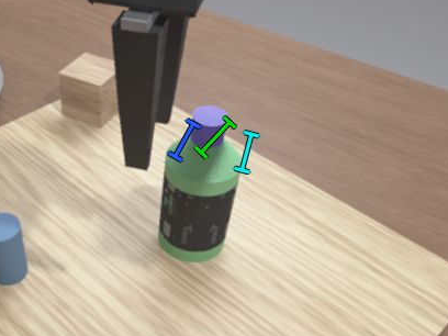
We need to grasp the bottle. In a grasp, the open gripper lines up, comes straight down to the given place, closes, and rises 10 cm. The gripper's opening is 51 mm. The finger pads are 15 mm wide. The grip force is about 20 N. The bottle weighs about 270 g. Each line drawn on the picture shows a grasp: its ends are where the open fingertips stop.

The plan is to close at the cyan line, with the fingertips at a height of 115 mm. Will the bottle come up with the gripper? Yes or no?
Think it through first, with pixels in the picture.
Open fingertips: [241, 170] and [251, 134]
Way in: clear.
Between the pads: nothing. They close 10 mm to the side of it.
Answer: No
